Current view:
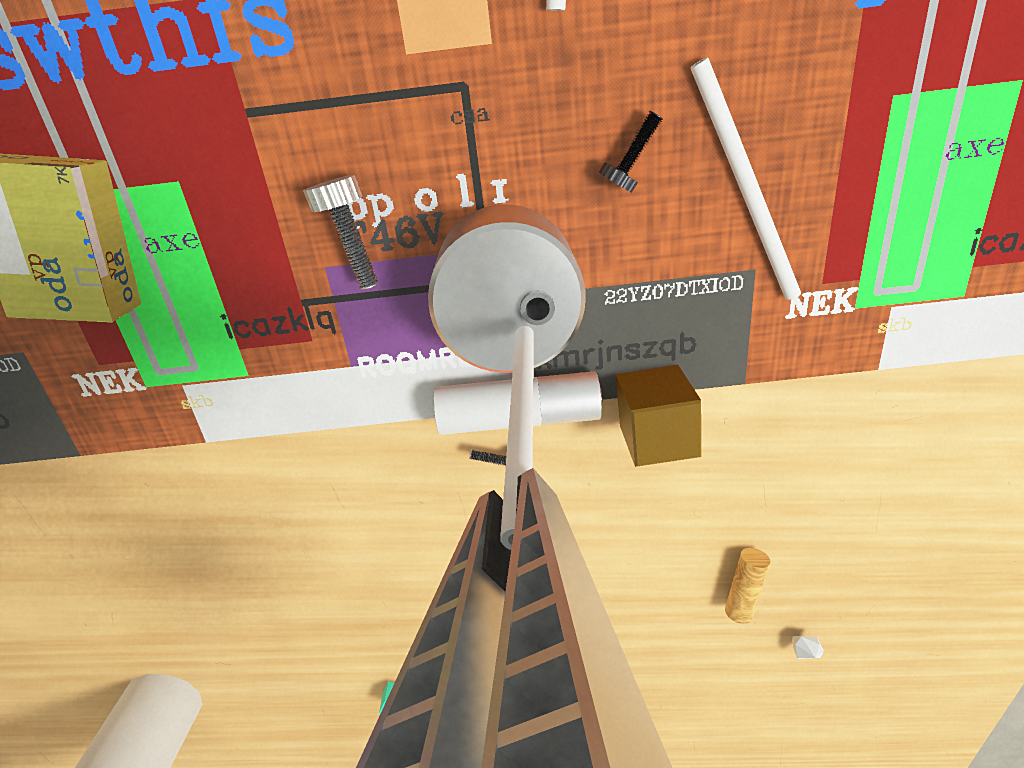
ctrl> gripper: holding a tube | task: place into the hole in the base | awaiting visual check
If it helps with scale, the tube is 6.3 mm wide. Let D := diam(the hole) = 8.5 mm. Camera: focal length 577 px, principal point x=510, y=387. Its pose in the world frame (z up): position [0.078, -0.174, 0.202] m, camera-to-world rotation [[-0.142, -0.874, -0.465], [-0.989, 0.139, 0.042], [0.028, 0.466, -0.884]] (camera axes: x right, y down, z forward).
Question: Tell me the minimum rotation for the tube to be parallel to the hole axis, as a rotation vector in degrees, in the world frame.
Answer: [4, 1, 0]

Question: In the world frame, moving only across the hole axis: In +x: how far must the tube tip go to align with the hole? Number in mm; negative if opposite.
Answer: +6.0

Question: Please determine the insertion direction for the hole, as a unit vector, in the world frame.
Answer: [0.00, 0.00, -1.00]

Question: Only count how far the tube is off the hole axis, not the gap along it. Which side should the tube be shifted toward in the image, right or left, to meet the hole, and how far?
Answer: Right, 5.9 mm

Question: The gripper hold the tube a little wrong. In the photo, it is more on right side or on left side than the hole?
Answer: Left side

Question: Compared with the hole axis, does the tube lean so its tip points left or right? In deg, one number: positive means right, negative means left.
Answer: +4

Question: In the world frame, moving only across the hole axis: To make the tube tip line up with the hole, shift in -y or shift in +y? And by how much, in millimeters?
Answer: 5.8 mm -y

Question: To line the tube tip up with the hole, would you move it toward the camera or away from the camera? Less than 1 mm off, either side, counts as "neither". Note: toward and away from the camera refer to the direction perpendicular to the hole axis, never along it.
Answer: toward

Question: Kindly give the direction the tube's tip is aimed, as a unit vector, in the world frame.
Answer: [0.02, -0.07, -1.00]

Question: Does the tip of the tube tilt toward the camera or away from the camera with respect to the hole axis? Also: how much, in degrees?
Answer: 1° toward
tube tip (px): x=524, y=334
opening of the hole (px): x=537, y=309
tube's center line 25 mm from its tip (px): x=523, y=367
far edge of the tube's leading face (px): x=525, y=342
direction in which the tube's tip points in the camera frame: [0.04, -0.50, 0.87]

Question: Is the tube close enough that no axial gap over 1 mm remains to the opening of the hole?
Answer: no
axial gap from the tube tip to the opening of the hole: 6.5 mm
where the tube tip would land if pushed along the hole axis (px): x=523, y=327
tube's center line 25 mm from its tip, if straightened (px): x=528, y=365
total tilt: 4°
